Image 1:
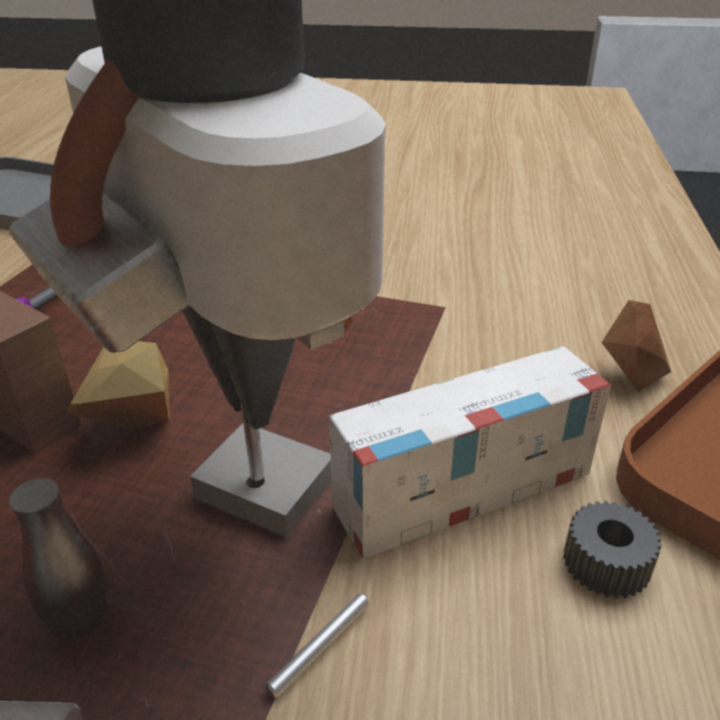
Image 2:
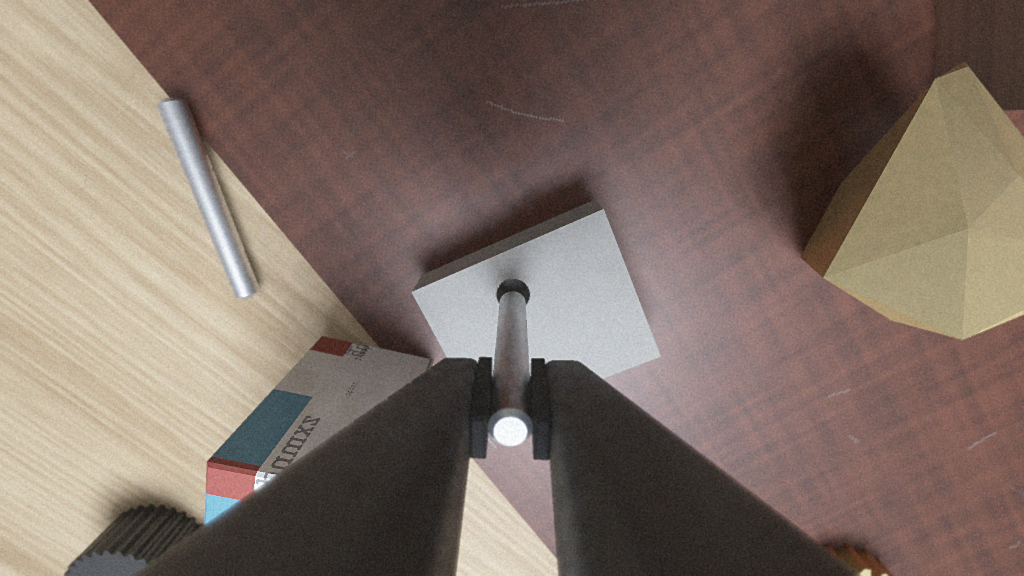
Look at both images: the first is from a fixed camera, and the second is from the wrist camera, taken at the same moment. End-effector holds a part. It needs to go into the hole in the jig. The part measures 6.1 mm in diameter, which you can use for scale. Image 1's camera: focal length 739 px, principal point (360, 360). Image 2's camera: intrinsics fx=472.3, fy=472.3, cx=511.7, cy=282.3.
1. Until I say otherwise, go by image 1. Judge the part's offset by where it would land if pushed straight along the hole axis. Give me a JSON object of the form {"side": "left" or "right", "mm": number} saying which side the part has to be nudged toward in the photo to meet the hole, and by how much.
{"side": "left", "mm": 1.1}
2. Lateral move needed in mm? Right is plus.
-1.1 mm
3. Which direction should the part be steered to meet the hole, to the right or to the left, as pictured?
It should be steered to the left.
